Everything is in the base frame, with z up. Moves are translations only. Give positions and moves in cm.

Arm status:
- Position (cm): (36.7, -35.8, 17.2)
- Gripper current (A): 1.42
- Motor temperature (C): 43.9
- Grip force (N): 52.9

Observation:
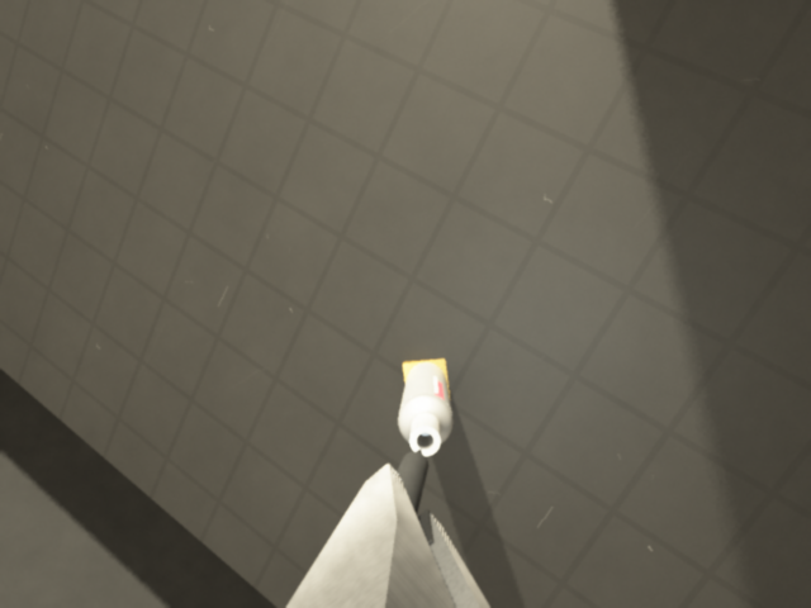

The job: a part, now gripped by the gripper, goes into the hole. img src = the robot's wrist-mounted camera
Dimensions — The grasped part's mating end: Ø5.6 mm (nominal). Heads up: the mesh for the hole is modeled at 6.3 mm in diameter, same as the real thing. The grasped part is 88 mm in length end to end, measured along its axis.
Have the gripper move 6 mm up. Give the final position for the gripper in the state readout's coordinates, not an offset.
(36.7, -35.8, 17.8)
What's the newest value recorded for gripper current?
1.42 A
